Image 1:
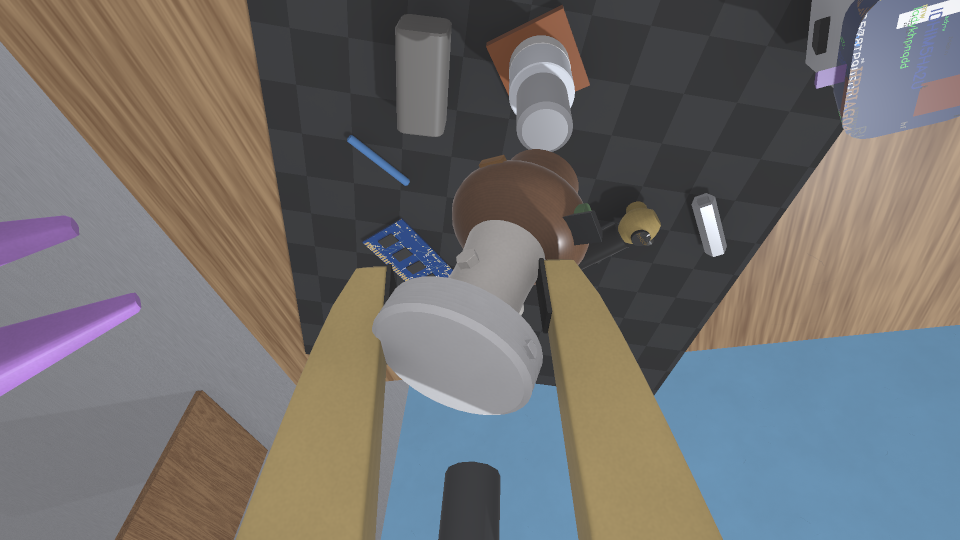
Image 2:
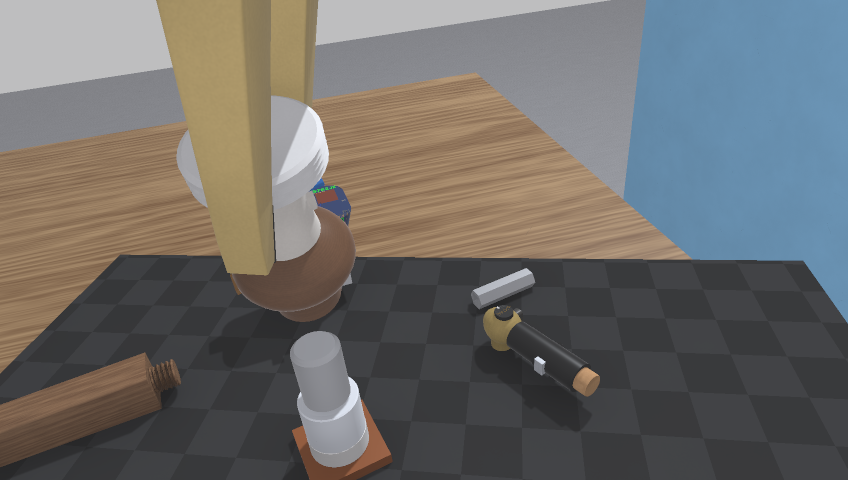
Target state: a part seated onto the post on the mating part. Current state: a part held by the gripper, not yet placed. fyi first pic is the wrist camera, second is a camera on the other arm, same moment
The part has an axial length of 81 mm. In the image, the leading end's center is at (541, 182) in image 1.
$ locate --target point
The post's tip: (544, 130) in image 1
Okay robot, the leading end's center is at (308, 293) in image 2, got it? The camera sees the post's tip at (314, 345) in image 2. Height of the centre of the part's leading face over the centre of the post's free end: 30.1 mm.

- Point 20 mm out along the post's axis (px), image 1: (547, 157)

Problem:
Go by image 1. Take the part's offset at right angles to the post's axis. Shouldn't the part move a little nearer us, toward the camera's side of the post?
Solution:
Yes

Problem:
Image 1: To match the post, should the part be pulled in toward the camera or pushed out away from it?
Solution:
Pulled in

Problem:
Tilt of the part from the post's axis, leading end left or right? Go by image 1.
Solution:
Right
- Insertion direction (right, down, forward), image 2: [0.09, 0.84, 0.54]
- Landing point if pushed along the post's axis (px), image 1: (538, 139)
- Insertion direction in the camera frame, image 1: [0.05, -0.68, 0.73]
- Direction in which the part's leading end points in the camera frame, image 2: [0.05, 0.63, 0.77]

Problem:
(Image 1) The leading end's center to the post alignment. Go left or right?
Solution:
Right
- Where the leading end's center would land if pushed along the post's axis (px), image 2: (322, 348)
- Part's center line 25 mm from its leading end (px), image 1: (518, 226)

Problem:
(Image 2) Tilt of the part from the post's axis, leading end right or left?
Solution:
Right

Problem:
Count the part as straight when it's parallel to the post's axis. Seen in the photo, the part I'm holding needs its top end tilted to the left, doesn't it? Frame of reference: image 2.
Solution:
No
